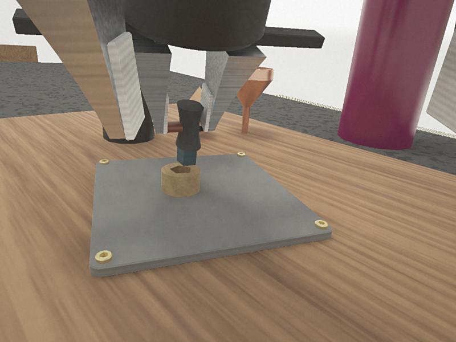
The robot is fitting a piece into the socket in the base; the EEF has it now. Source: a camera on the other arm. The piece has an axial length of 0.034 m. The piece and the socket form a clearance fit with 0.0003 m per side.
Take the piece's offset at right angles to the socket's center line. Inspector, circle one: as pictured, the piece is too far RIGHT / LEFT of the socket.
Right
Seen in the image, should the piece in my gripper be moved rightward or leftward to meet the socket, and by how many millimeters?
Leftward, 3.6 mm
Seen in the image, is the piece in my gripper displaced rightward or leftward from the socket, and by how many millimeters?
Rightward, 3.6 mm
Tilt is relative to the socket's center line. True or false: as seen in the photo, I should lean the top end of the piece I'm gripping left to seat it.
True
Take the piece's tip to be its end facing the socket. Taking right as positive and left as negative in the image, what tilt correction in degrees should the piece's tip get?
2°
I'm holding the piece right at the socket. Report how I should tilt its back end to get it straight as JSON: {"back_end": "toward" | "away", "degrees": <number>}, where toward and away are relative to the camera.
{"back_end": "away", "degrees": 8}
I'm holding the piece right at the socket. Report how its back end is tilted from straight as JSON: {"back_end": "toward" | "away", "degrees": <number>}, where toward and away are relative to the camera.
{"back_end": "toward", "degrees": 8}
